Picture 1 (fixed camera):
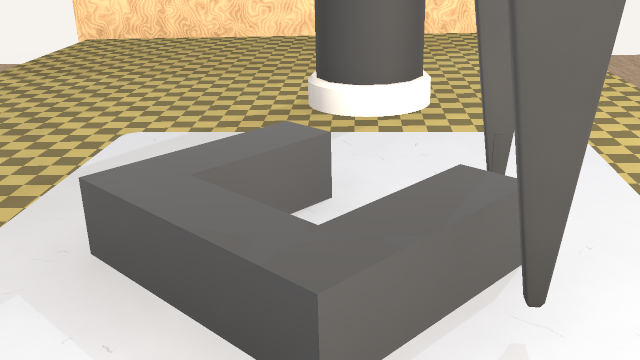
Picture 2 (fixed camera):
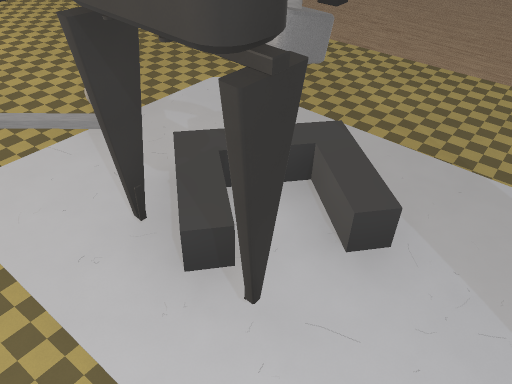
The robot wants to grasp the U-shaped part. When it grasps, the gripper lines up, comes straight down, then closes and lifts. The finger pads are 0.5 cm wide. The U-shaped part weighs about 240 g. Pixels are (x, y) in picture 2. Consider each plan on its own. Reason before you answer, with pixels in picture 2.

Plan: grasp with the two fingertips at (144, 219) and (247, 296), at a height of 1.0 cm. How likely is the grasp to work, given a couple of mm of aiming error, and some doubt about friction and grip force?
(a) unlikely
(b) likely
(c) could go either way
Way in: clear.
The fingers overlap it by 2.2 cm from their tips.
They meet a corner or a slope.
That's too steep for friction to hold.
Answer: a

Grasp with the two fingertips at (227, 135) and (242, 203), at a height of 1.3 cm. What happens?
Way in: clear.
The fingers overlap it by 1.9 cm from their tips.
Width at the pads: 2.9 cm
Once gripped, the pads press on it head-on.
Weight: about 240 g
Center of mass: (271, 177), 3.6 cm horizontally from the middle of where it's gripped
The pads can hold that.
Answer: It's held firmly, and lifts cleanly.
